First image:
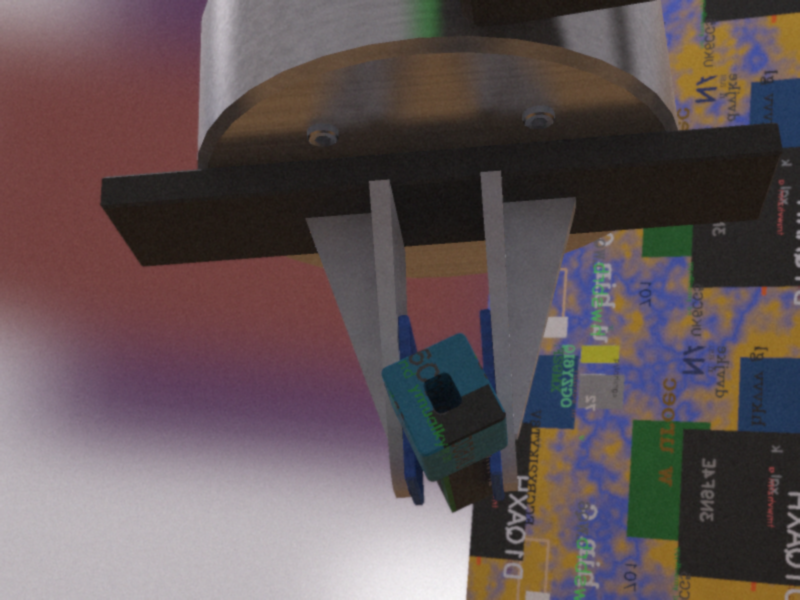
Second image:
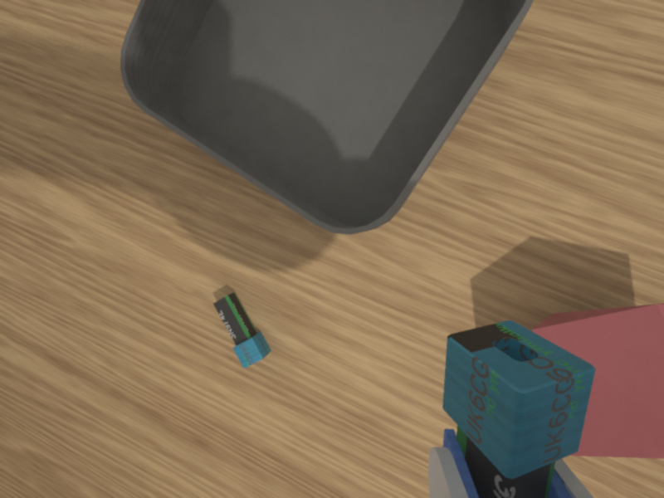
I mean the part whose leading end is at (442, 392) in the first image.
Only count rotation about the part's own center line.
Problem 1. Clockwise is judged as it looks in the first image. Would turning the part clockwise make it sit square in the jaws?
Yes
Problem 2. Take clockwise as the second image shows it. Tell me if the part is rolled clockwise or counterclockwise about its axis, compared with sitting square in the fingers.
Counterclockwise
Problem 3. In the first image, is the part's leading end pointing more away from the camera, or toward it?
Toward
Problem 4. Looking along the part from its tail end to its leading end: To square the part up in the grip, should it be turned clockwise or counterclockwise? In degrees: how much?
Counterclockwise, 22°
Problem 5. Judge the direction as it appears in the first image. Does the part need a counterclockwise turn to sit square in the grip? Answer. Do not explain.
No
